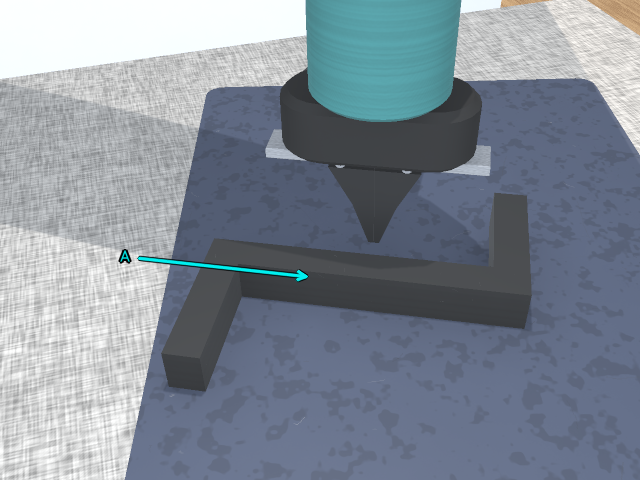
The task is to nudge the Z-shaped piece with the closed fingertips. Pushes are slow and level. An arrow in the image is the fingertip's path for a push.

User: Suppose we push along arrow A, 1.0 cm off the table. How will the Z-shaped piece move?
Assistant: It slides along with almost no turn.
